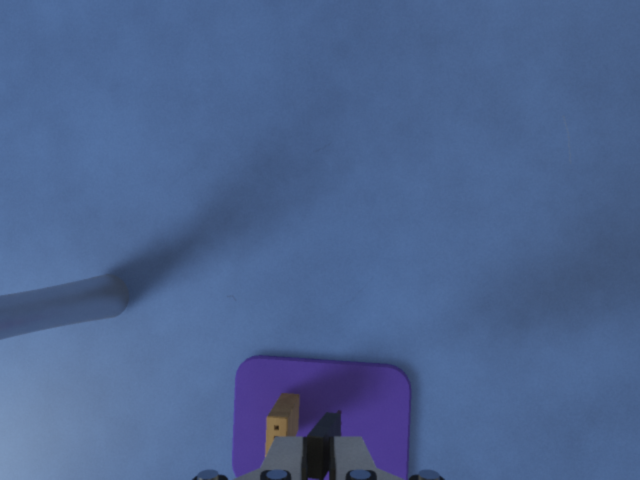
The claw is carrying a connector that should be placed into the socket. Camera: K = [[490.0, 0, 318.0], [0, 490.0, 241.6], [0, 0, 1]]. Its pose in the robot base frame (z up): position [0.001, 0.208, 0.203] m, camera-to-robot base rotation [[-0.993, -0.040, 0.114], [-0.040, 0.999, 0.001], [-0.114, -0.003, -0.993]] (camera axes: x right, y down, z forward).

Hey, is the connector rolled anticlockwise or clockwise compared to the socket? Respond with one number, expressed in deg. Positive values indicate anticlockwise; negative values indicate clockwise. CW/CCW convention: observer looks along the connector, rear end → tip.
2.3

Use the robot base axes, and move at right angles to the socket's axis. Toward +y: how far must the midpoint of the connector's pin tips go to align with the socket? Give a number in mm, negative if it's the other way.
8.3

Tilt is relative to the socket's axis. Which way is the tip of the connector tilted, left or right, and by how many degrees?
Right, 9.7 degrees

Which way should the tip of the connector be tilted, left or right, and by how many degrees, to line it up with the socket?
Left, 9.7 degrees

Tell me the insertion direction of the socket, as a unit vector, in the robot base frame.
[0.00, 0.00, -1.00]

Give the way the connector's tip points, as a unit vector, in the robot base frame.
[-0.18, 0.00, -0.98]

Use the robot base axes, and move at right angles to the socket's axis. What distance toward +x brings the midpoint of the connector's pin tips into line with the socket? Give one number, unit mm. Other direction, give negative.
21.2

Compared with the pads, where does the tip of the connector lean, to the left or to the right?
Right

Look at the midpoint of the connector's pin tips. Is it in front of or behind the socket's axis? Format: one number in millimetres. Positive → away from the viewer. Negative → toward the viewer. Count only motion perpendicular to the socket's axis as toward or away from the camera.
-14.3
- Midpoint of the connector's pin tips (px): x=339, y=422
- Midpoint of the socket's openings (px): x=276, y=438
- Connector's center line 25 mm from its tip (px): x=317, y=454
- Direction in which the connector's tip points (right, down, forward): [0.29, 0.01, 0.96]
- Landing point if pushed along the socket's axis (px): x=340, y=418
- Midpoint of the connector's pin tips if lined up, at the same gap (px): x=273, y=443
